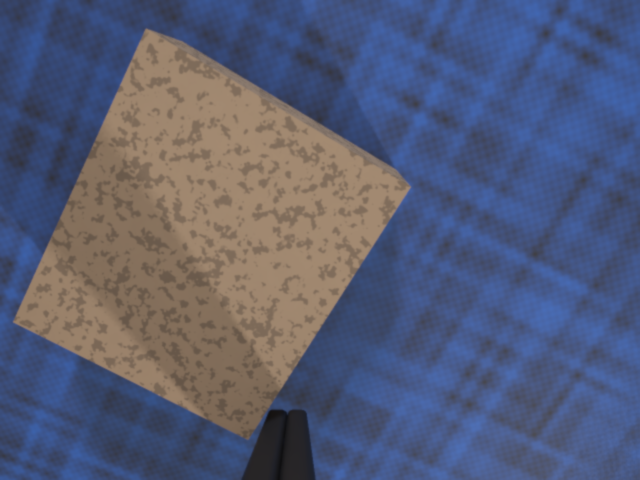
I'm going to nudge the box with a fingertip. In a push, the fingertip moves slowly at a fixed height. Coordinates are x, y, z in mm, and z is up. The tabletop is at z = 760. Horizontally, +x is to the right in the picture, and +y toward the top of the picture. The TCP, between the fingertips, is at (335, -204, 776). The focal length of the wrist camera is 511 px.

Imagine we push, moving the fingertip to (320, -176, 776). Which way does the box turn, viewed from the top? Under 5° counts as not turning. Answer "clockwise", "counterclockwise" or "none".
clockwise
